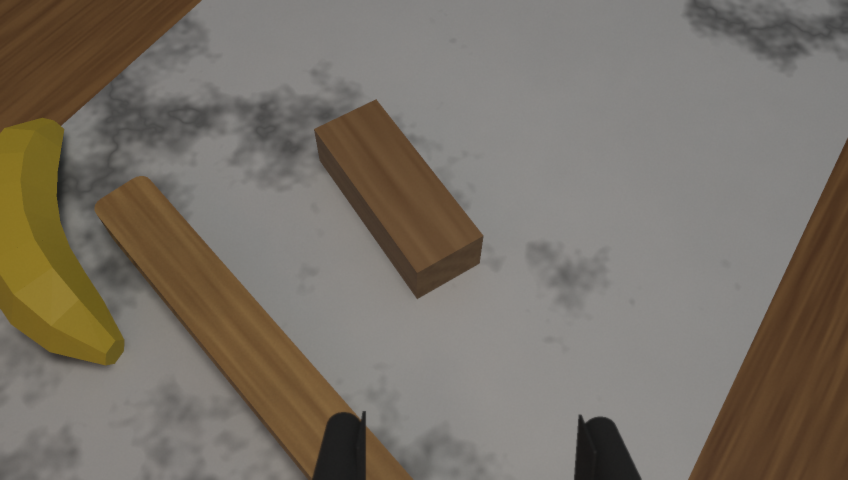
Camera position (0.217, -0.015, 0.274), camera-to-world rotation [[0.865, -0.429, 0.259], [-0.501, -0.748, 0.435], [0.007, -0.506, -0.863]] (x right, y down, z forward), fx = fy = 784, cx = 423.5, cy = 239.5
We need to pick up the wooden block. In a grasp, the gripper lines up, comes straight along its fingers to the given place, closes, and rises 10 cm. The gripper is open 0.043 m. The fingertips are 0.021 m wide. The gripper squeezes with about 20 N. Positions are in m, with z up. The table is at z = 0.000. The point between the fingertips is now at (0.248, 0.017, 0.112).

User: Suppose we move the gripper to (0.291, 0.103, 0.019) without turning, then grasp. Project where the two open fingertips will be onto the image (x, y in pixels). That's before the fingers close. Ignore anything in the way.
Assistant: (373, 262) and (489, 264)

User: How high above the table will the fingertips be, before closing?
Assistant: 0.019 m

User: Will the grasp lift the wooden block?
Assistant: No.

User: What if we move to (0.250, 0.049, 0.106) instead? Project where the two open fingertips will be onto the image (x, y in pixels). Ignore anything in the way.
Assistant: (310, 338) and (497, 341)

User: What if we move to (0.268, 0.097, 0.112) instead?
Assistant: (286, 145) and (453, 148)
